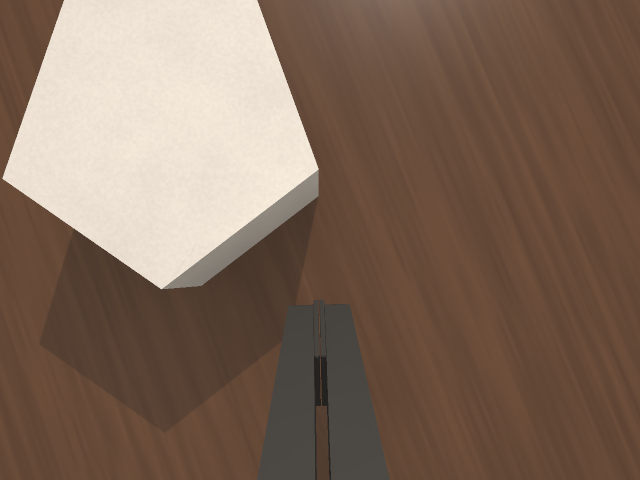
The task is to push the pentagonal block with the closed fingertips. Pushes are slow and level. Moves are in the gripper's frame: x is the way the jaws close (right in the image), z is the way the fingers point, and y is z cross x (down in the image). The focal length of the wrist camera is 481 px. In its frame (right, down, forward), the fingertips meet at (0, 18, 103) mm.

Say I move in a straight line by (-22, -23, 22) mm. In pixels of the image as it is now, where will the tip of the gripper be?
(217, 182)

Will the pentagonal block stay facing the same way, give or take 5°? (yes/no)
yes

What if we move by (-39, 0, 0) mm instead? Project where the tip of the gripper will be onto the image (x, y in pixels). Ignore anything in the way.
(138, 330)

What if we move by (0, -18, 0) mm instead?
(318, 265)
